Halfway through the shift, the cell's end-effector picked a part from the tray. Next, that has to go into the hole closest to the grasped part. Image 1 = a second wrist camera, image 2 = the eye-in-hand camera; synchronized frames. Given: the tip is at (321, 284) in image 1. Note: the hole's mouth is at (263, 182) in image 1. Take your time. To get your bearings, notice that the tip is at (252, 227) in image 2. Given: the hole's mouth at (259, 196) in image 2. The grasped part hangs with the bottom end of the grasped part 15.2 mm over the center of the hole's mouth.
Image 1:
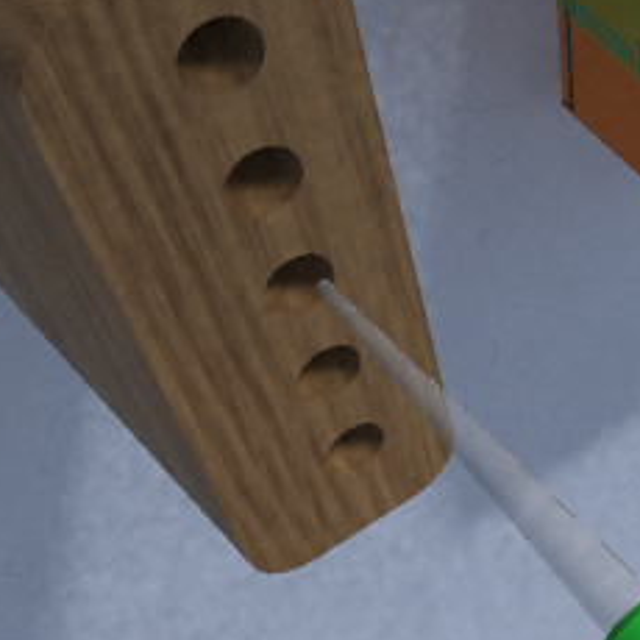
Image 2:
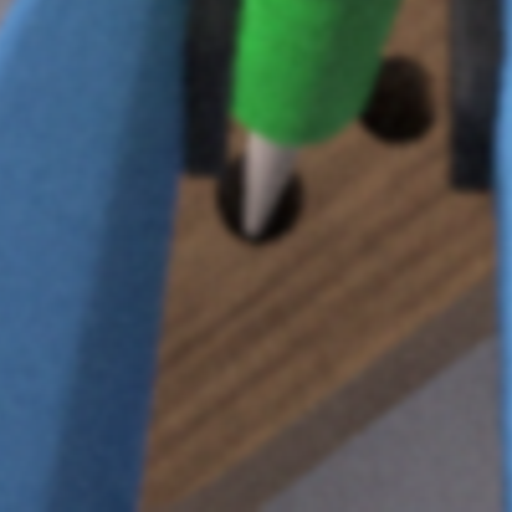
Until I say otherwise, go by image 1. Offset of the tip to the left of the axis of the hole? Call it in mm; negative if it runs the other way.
3
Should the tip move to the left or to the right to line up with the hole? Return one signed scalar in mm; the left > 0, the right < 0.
-3
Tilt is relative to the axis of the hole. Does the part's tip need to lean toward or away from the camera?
It needs to lean away from the camera.
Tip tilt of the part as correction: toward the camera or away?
As correction, the tip should be tilted 6° away from the camera.
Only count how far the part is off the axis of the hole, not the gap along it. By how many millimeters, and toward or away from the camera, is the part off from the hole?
4 mm toward the camera.
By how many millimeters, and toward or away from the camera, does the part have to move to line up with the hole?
4 mm away from the camera.
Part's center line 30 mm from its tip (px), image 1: (553, 530)
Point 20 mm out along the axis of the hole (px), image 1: (400, 318)
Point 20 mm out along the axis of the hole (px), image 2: (254, 150)
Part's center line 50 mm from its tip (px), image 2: (307, 27)
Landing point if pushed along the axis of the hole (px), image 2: (256, 257)
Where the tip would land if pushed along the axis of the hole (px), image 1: (216, 178)
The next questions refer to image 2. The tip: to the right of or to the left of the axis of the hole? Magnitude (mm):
0 mm
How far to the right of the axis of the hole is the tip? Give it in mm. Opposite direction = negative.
0
